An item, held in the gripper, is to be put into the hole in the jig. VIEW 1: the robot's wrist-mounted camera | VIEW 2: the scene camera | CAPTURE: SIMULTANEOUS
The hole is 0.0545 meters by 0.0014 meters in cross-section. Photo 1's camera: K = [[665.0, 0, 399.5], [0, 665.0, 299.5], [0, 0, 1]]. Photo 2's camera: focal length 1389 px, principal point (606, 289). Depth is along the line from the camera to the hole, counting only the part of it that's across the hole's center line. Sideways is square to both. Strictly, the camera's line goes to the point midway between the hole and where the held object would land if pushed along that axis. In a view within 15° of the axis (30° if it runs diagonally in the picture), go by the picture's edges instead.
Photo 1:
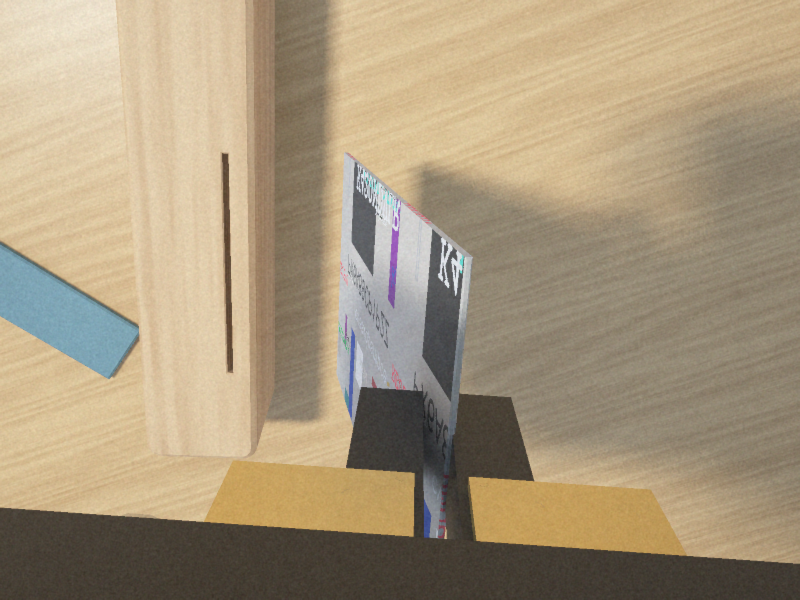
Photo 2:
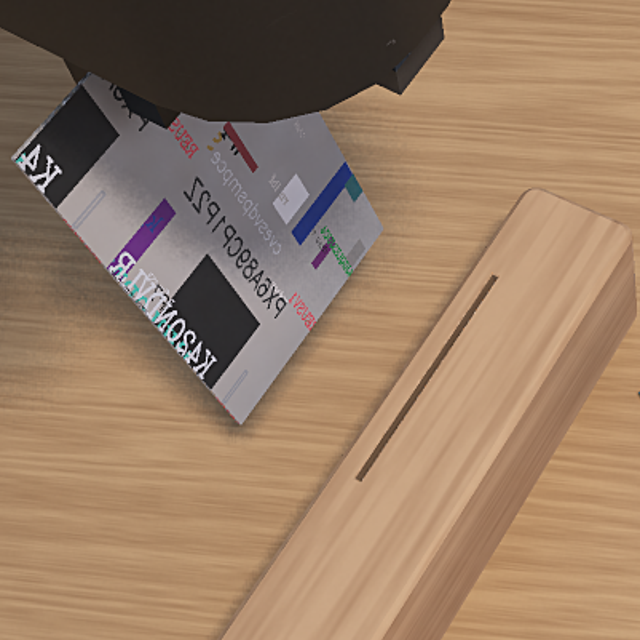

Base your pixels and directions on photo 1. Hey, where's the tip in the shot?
(341, 269)
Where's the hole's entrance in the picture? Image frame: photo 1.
(227, 269)
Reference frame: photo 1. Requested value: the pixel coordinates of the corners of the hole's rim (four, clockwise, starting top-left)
(221, 157), (228, 157), (232, 370), (227, 370)
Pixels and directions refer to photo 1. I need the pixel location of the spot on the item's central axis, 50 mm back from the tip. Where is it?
(384, 355)
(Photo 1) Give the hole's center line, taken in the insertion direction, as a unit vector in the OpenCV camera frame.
[-0.04, -0.33, 0.94]
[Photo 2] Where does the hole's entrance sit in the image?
(429, 373)
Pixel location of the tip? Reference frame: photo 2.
(314, 323)
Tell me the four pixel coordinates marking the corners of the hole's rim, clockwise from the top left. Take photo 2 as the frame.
(490, 276), (495, 279), (363, 477), (357, 474)
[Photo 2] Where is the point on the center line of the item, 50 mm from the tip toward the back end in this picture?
(213, 176)
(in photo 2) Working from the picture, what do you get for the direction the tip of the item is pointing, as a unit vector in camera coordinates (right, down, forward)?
[0.21, 0.57, 0.80]
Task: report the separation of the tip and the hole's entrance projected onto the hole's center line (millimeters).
4 mm
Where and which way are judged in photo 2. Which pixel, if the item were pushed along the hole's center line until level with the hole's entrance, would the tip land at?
(317, 331)
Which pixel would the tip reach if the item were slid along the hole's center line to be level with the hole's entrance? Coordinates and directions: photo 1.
(342, 264)
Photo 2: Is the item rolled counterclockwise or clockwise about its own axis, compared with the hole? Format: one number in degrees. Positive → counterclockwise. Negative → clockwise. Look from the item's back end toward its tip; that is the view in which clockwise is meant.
0
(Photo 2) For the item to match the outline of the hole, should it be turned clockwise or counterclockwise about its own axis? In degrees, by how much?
0°
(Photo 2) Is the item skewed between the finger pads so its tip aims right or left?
right
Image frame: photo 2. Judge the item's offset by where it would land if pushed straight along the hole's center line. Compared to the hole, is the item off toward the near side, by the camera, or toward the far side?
Toward the far side, 20 mm.
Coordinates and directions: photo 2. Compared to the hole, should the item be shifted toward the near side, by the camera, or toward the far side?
Toward the near side, 20 mm.
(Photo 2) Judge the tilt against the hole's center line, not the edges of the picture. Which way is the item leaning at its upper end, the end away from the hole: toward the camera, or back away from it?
Back away from it
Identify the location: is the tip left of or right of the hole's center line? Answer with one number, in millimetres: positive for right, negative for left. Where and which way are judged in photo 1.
25
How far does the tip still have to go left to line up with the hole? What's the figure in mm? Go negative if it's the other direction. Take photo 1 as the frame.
25
